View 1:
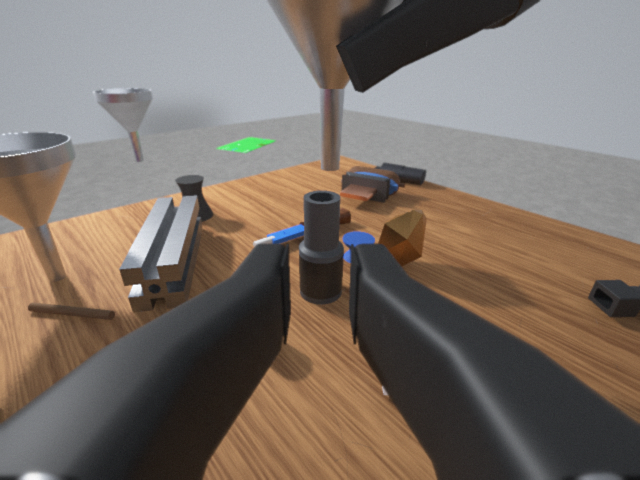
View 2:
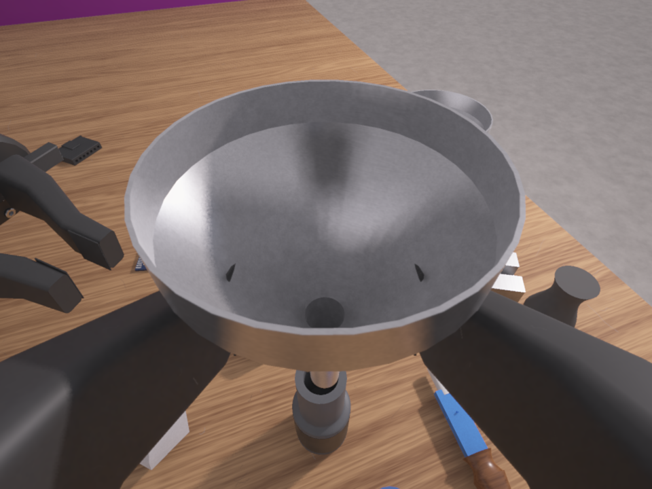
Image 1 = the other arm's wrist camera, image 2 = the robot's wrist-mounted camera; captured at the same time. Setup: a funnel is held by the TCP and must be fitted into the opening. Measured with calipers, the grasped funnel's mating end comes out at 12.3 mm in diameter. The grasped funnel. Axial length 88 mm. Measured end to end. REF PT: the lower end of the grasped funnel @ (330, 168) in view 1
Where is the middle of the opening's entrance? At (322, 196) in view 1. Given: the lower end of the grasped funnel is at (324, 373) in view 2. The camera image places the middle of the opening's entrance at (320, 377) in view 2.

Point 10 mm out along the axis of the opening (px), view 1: (322, 179)
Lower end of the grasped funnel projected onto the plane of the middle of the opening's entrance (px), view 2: (324, 389)
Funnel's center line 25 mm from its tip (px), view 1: (331, 119)
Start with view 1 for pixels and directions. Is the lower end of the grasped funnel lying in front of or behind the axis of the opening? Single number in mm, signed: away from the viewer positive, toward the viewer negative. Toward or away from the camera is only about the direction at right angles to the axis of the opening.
3.2
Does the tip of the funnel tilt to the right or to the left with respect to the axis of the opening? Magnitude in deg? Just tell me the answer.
0°
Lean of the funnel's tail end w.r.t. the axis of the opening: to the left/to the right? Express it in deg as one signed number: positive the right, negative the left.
0
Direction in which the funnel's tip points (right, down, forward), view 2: [0.00, 0.66, 0.75]
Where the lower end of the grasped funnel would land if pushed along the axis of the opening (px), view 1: (329, 194)
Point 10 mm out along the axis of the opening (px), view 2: (320, 366)
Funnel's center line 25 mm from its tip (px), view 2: (324, 340)
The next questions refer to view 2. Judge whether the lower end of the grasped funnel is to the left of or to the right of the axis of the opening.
Right
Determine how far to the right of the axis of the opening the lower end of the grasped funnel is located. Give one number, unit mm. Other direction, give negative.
1.4
